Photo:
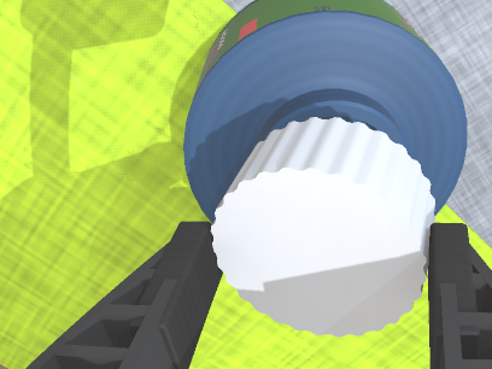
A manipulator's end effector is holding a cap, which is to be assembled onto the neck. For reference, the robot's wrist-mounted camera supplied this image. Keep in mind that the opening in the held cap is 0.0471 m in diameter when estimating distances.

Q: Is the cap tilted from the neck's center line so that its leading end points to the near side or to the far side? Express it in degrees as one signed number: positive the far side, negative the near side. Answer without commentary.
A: -2

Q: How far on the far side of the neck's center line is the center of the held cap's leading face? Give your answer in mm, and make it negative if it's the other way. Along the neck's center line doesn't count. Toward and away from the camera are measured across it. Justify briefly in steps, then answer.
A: Leading end at (335, 205), neck at (333, 176)
Gap along the axis ≈ 18.1 mm
Pushed straight on, it lands at (329, 172)
Its miss has a component of 5.2 px to the near side
Scale that way ≈ 3.08 px/mm
Offset = 5.2 / 3.08 = 1.7 mm
Answer: -1.7

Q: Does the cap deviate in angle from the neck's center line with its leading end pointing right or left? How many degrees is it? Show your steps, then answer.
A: Leading end at (335, 205)
20 mm back along its center line: (317, 256)
If it were straight, that would be at (345, 251)
The difference has a component of 28.9 px left
At about 4.35 px/mm, that's 28.9 / 4.35 = 6.6 mm
Its rear end leans asin(6.6 / 20) = 19° that way, so its leading end points right
Answer: right, 19°

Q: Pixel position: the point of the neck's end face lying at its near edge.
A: (319, 106)

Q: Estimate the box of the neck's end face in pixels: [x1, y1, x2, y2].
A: [256, 105, 408, 239]

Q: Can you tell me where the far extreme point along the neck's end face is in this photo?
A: (345, 237)

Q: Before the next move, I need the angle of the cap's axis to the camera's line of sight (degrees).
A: 39°

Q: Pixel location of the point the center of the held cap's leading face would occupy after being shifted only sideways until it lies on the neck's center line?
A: (340, 210)
